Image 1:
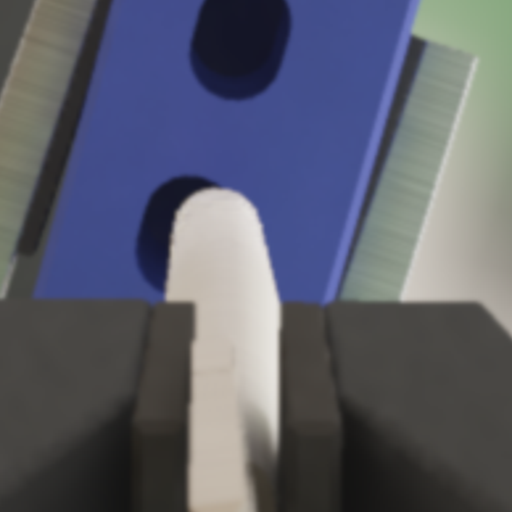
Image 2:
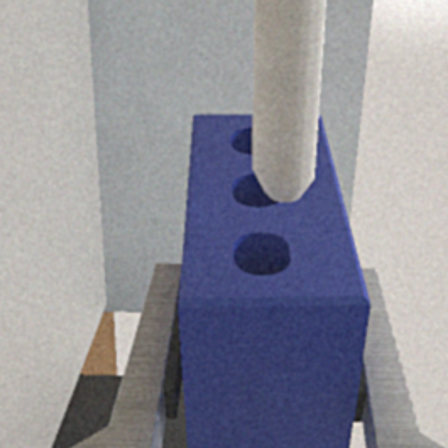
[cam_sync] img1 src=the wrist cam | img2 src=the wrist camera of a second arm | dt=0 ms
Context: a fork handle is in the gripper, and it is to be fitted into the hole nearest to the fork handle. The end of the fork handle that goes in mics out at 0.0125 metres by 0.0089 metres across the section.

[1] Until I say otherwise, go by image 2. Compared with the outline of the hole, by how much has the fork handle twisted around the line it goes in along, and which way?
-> Anticlockwise, 24°.
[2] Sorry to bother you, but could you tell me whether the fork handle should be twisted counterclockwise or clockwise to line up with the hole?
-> Clockwise
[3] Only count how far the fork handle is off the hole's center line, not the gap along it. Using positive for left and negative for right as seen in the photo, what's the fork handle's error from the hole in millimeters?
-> -3.2 mm
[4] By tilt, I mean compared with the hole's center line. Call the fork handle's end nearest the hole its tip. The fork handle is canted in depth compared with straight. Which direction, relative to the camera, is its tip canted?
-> Toward the camera
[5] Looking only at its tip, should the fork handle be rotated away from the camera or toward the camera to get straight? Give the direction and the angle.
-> Away from the camera, 2°
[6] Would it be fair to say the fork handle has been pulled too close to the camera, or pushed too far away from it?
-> pushed
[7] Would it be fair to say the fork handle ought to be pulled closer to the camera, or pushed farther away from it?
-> pulled
